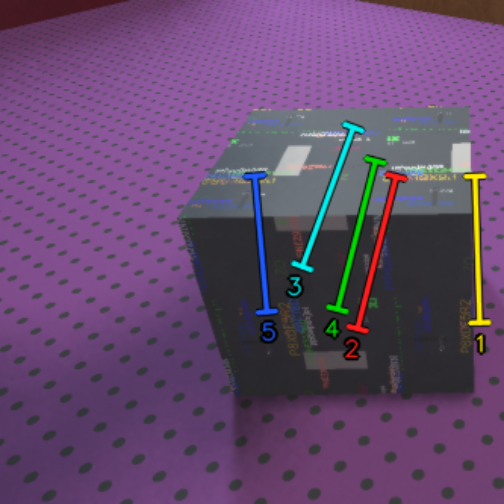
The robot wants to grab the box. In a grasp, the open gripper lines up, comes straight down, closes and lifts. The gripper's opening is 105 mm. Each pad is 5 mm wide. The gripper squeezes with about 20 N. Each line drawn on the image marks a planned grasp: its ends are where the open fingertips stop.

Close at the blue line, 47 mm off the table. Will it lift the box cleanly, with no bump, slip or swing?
No
